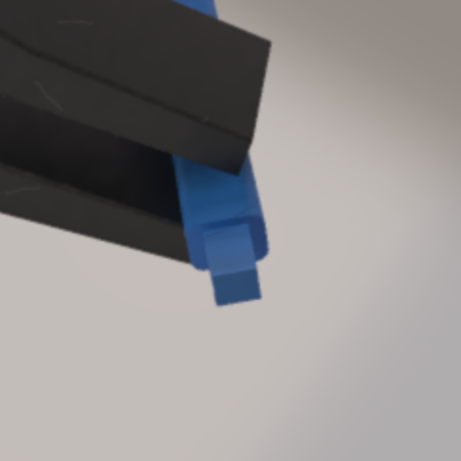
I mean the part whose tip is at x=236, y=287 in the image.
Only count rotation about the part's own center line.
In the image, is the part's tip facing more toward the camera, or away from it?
toward
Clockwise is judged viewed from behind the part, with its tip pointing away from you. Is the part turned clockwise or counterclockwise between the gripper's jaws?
clockwise
